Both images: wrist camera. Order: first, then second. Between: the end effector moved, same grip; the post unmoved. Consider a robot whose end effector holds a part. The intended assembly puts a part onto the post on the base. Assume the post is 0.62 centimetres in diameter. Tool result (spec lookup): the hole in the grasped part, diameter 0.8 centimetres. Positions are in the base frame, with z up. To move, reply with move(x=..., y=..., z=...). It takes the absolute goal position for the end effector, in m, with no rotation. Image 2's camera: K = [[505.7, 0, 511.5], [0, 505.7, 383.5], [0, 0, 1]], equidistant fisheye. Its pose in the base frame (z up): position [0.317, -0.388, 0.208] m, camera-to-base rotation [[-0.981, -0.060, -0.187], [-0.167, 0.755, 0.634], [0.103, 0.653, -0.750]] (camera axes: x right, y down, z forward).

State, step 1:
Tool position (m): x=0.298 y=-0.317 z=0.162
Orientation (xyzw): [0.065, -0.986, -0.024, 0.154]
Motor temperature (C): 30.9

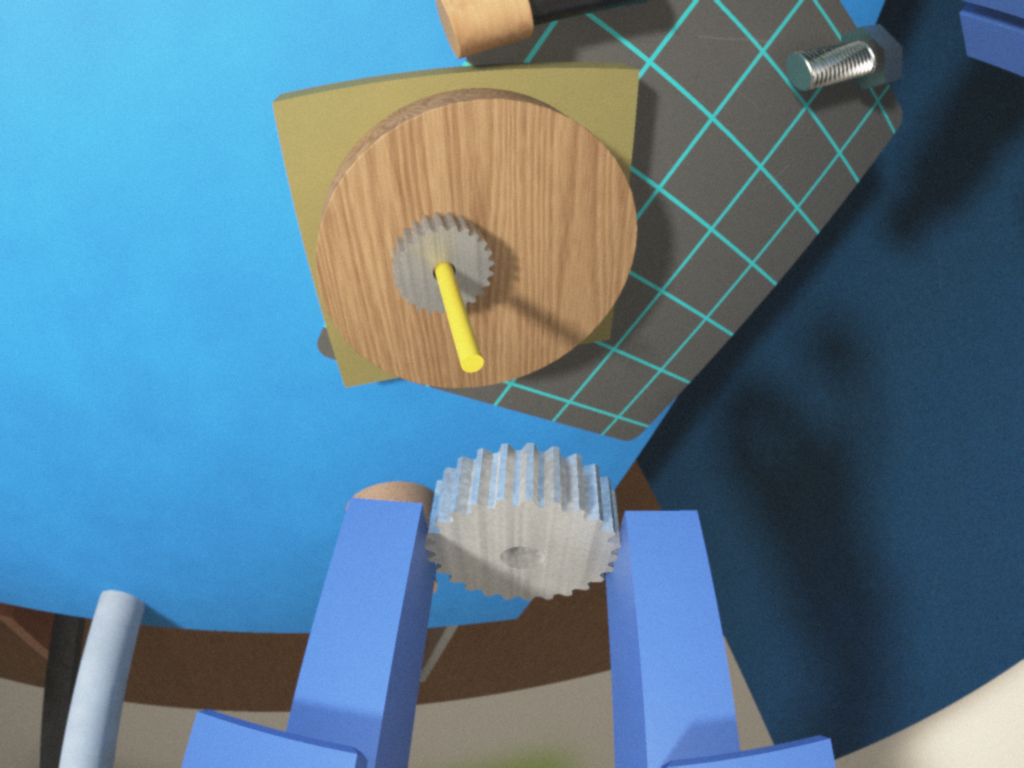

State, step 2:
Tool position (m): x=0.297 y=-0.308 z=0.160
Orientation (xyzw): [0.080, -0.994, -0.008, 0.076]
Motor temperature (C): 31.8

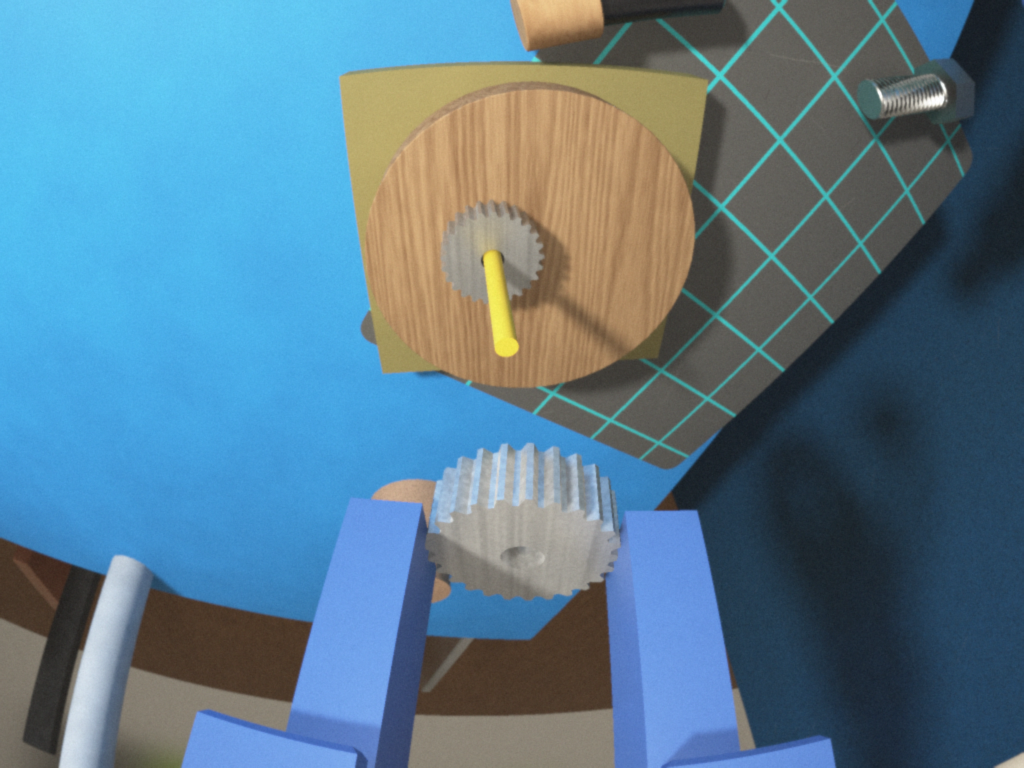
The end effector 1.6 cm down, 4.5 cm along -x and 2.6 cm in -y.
move(x=0.252, y=-0.334, z=0.144)

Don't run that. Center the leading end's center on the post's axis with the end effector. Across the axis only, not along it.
move(x=0.296, y=-0.311, z=0.160)
